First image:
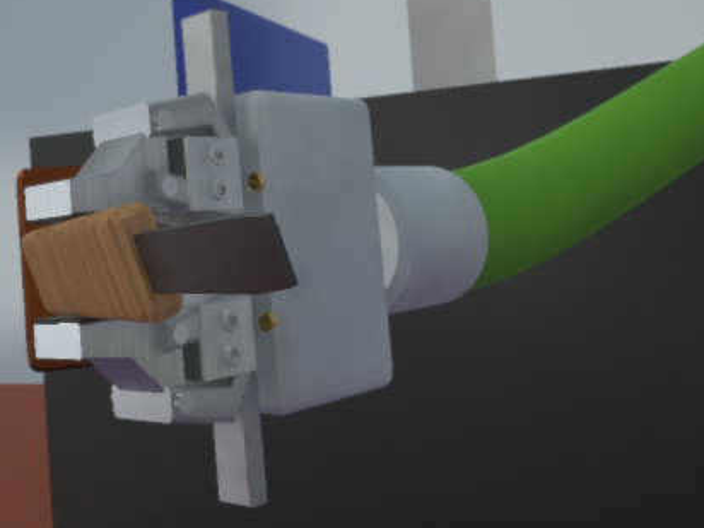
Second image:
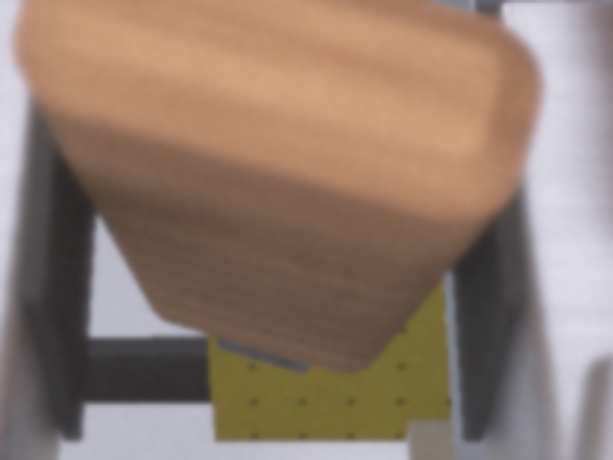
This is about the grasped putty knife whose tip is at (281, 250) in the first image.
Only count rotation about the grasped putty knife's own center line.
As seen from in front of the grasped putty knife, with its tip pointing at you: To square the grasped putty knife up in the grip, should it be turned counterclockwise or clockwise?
Clockwise
